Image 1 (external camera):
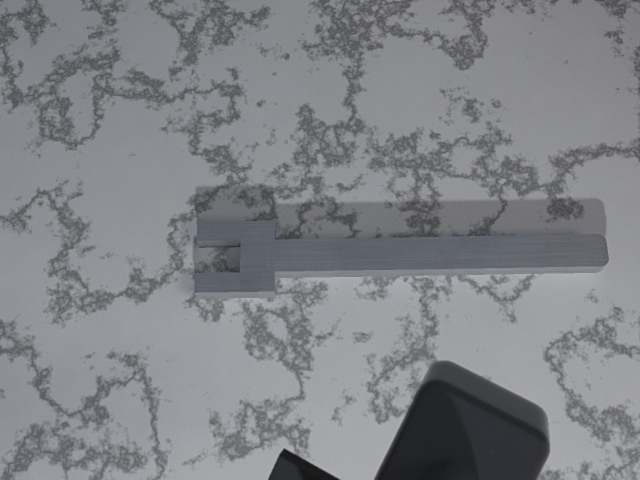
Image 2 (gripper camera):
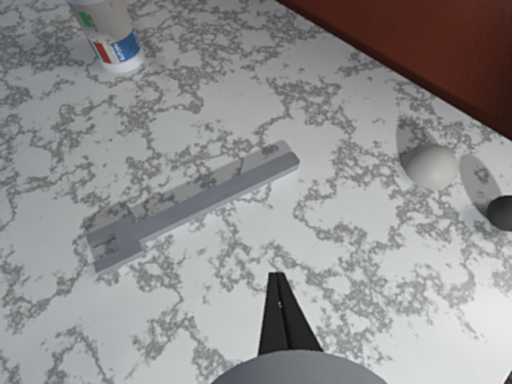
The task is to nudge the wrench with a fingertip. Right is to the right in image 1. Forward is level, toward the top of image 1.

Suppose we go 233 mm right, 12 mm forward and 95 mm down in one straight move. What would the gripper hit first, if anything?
Nothing
